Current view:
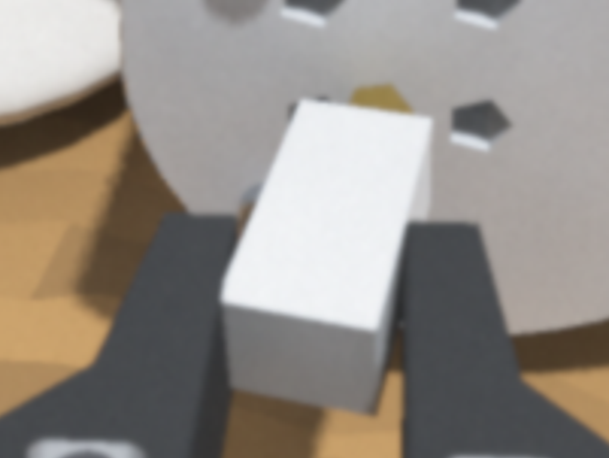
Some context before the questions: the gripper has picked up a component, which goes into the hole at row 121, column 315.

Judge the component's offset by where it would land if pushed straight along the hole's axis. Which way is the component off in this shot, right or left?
It's off to the right.

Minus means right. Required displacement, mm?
6 mm

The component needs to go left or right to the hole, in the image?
Left

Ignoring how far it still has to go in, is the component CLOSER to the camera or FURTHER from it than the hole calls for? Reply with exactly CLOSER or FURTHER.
CLOSER

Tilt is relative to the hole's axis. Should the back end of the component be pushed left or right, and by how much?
Right, 11°

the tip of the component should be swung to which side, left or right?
left

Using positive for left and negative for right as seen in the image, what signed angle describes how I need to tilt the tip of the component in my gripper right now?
11°

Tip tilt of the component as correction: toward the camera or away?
As correction, the tip should be tilted 4° away from the camera.

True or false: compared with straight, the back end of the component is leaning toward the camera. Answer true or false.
false
